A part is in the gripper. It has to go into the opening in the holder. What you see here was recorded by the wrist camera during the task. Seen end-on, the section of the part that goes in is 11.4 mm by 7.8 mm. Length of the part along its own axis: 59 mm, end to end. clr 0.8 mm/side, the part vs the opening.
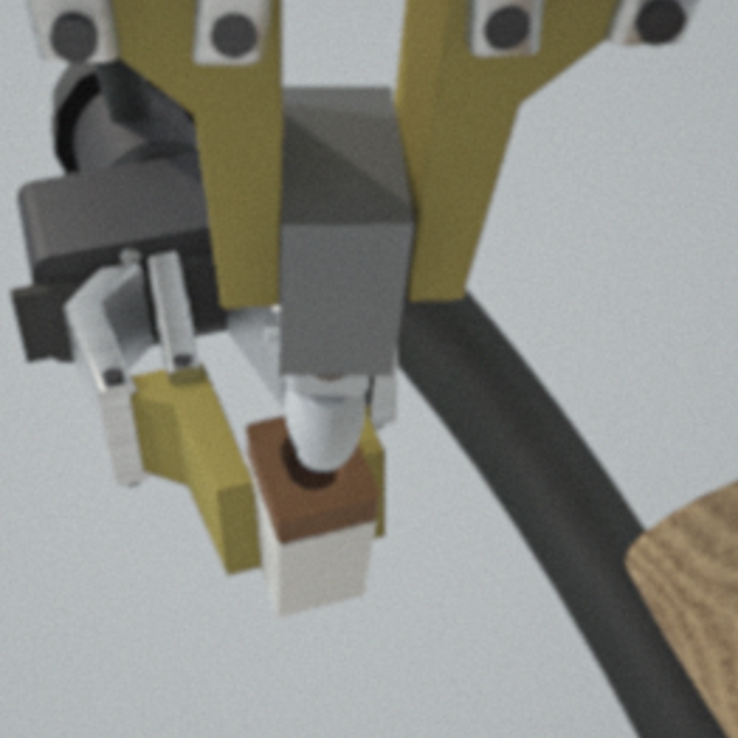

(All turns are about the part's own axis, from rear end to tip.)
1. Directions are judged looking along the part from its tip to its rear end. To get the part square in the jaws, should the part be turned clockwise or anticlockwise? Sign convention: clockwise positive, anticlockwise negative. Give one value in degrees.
3

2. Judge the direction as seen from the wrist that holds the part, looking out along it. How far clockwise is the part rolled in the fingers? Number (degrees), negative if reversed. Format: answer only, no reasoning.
3
